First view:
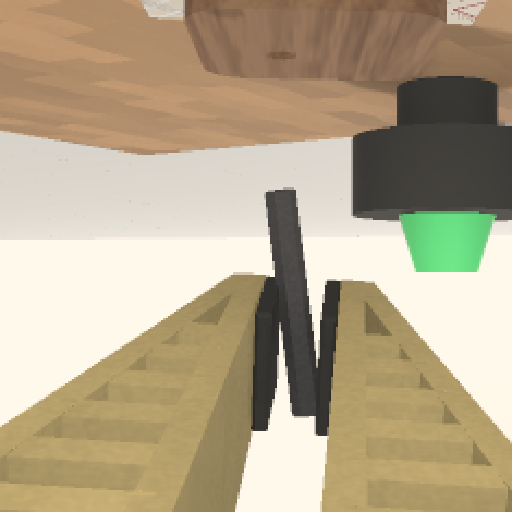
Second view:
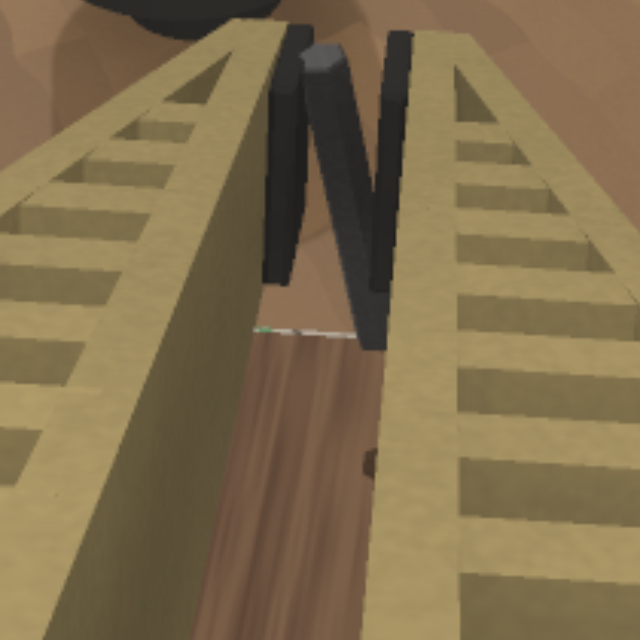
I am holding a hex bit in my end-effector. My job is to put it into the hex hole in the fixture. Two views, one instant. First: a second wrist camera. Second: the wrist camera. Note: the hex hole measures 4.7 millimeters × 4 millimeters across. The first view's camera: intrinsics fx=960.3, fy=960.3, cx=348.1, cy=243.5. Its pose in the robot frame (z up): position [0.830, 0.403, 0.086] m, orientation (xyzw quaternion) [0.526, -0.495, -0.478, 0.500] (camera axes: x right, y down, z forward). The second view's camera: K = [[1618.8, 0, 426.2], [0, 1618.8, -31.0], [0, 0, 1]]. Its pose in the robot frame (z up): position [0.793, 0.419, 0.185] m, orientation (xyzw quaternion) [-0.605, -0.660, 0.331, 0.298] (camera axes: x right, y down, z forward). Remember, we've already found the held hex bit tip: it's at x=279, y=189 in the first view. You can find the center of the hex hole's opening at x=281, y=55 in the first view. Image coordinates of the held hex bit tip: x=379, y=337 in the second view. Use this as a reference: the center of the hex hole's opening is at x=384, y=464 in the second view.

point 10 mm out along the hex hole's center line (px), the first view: x=280, y=127
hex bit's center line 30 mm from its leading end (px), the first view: x=306, y=407
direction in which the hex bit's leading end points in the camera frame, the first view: [-0.12, -0.99, -0.02]
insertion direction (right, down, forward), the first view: [0.01, -1.00, 0.04]
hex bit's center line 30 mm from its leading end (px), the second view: x=323, y=66
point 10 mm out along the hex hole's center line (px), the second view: x=381, y=397
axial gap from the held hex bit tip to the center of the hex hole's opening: 18.5 mm
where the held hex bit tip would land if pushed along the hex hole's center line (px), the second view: x=384, y=465
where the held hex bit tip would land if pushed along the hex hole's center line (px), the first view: x=281, y=55
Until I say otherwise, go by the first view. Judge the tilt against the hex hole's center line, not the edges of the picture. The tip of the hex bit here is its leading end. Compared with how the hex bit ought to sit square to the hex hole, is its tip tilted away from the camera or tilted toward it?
Toward it
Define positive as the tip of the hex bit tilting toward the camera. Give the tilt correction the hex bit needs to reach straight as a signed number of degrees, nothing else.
-3.4
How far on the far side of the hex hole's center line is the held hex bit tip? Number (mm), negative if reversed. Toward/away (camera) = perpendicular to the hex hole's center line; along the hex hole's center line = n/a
-0.1
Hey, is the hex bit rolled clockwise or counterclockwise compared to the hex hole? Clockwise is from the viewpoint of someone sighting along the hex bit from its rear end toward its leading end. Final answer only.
counterclockwise
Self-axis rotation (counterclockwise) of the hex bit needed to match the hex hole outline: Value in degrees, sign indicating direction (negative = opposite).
-23.1
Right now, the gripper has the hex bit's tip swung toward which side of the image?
Left
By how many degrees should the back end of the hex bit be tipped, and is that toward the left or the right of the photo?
7.6°, toward the left.
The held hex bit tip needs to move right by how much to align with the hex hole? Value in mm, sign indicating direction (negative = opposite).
0.0
